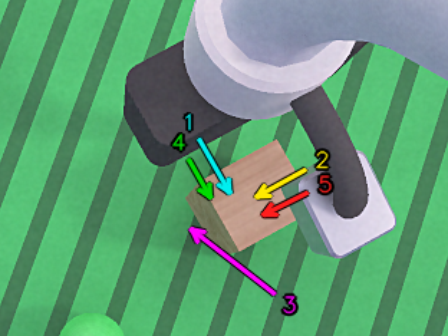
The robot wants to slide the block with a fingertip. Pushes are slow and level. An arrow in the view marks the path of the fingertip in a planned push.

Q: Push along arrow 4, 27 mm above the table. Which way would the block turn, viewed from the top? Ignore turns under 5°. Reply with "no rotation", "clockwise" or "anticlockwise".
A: anticlockwise

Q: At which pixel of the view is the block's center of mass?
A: (245, 202)
